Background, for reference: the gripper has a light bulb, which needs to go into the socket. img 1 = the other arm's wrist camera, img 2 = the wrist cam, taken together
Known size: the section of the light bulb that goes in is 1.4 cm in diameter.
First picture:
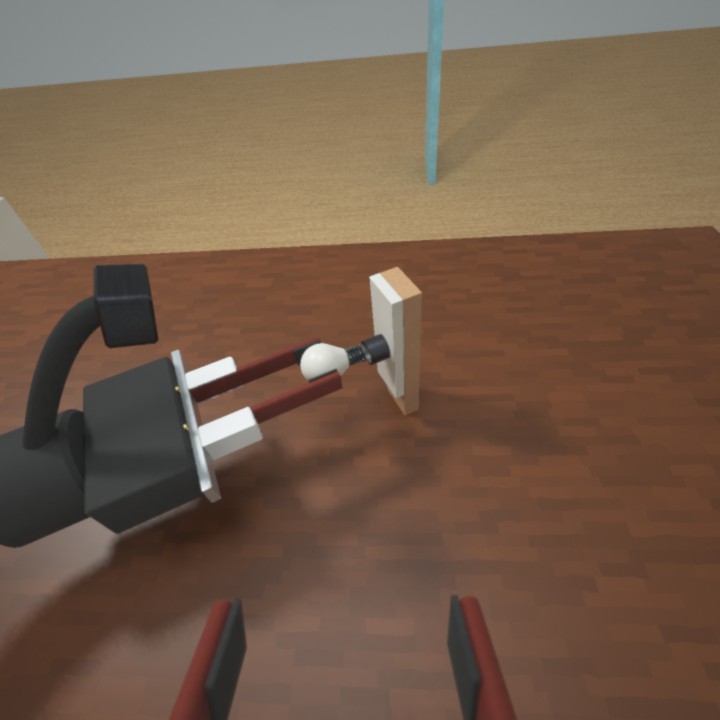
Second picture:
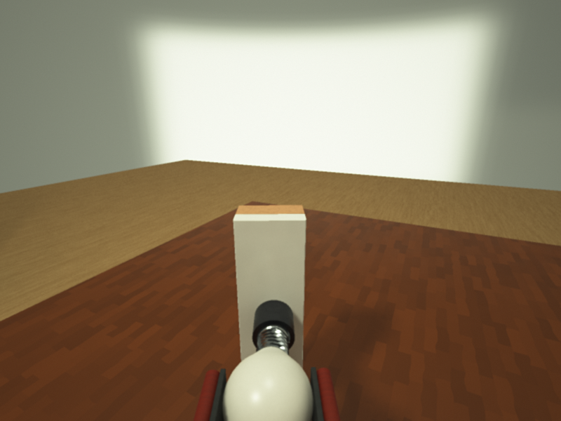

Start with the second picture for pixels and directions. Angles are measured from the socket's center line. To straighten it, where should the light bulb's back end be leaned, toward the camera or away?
It should be leaned away from the camera.

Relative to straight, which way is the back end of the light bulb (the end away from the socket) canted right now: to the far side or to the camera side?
Camera side

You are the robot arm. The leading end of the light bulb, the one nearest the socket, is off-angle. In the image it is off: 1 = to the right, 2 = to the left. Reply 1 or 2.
1

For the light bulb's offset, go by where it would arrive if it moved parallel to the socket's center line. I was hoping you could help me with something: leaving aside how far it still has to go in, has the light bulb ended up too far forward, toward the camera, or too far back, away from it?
forward
